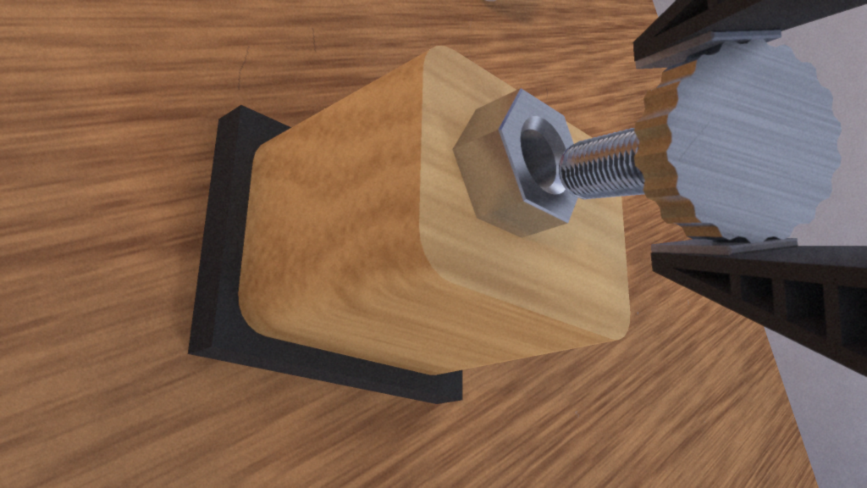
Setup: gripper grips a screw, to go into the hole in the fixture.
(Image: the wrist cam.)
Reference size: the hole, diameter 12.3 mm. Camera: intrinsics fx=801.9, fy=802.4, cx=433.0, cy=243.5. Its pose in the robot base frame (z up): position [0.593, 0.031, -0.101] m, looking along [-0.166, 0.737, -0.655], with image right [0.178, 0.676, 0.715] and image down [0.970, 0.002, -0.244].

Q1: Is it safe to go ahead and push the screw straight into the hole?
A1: No. Tilt the screw's rear end 4° up in the image and 34° farther from the camera, pivoting on its tip. Move the screw 6 mm up in the image and 6 mm closer to the camera. Then push it straight in.
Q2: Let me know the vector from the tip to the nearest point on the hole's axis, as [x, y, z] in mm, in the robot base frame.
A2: [-3.7, -7.6, 0.0]
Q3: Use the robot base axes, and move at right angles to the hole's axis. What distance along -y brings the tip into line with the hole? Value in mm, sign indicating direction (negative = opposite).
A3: 8
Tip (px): (583, 170)
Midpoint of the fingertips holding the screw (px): (673, 154)
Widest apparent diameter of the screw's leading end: 57 px
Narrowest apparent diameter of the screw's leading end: 51 px
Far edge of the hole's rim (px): (561, 149)
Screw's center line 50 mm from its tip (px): (743, 143)
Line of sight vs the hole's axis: 59°
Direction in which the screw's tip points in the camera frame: [-0.27, -0.01, 0.96]
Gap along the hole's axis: 3 mm
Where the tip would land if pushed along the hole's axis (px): (570, 175)
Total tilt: 35°
